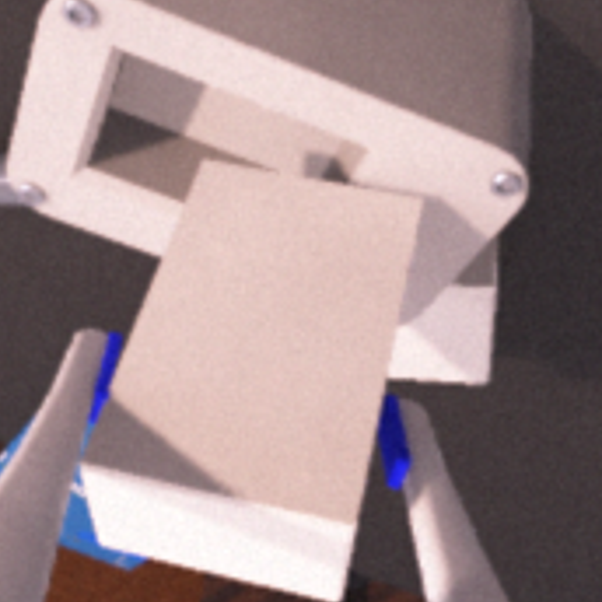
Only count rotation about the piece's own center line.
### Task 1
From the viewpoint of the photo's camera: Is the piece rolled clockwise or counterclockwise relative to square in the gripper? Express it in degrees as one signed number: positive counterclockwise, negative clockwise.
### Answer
13
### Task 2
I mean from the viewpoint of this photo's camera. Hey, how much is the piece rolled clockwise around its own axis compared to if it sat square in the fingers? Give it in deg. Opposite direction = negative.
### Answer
-13
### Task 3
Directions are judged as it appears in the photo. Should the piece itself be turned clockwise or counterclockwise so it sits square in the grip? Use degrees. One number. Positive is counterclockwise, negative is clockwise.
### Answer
-13
